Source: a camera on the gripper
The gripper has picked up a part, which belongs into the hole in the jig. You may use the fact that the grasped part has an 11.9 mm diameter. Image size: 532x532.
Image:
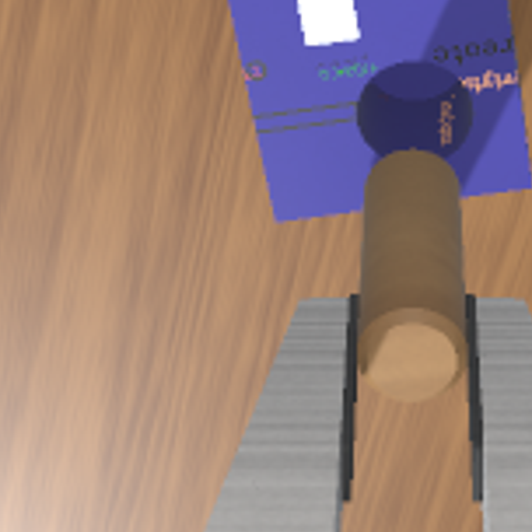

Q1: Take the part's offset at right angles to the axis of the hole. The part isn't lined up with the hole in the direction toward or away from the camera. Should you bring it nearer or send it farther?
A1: Nearer
